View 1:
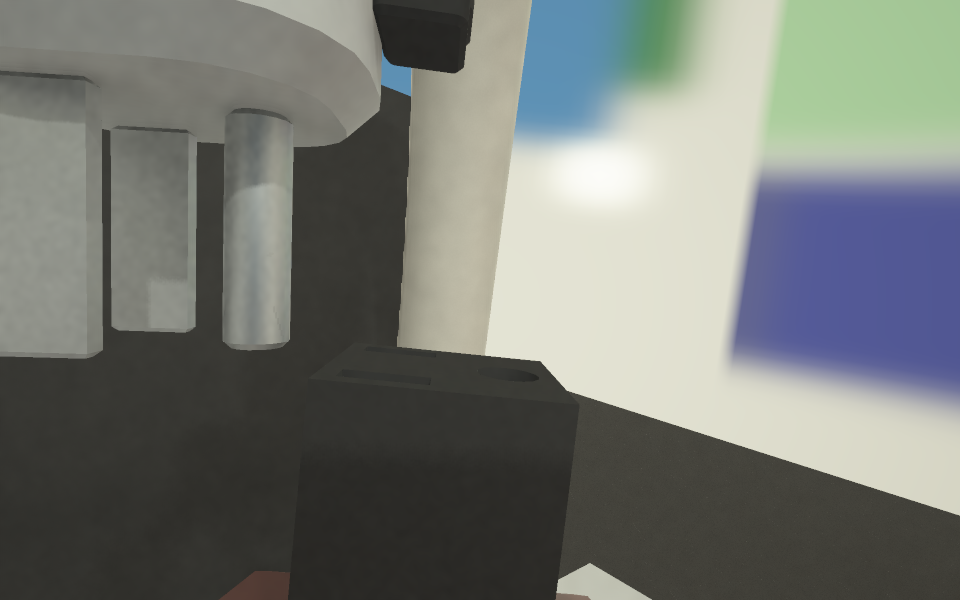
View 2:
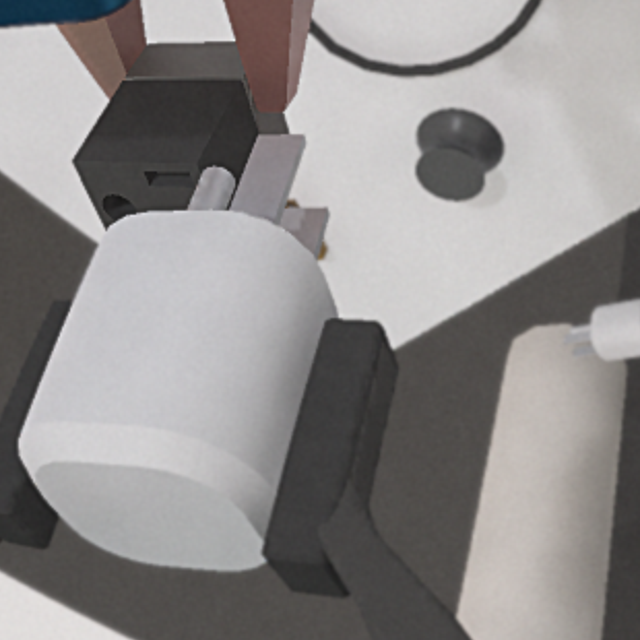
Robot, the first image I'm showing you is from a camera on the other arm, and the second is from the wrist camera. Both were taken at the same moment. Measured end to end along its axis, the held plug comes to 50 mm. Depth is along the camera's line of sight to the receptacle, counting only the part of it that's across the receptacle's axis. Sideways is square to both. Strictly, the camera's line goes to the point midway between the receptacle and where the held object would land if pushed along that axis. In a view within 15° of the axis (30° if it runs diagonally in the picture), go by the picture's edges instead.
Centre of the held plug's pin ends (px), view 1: [177, 343]
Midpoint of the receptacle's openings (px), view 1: [447, 368]
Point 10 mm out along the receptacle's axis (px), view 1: [458, 264]
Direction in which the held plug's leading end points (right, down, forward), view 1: [-0.04, 1.00, 0.07]
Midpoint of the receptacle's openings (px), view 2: [153, 210]
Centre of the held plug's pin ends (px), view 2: [259, 175]
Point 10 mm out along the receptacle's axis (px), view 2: [127, 262]
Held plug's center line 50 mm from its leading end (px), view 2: [150, 517]
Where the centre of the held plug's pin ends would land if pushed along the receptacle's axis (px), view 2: [263, 167]
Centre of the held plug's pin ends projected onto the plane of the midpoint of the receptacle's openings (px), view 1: [176, 364]
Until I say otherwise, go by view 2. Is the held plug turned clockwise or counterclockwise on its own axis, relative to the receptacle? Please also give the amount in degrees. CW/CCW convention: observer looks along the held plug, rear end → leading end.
Counterclockwise, 1°
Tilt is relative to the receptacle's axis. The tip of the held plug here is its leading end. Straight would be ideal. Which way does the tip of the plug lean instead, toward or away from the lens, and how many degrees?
Away from the lens, 2°
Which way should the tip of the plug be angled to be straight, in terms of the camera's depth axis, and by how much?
Toward the camera, 2°
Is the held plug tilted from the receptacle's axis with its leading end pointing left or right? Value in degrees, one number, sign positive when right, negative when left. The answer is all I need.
-3
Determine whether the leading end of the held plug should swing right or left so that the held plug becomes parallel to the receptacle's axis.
Right
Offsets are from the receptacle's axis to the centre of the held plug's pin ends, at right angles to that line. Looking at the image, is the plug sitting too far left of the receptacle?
No
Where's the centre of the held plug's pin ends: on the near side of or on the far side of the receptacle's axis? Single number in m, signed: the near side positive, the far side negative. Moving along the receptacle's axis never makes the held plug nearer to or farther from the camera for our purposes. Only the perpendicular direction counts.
0.0196
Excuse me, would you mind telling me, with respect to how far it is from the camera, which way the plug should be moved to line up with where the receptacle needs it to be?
Farther from the camera
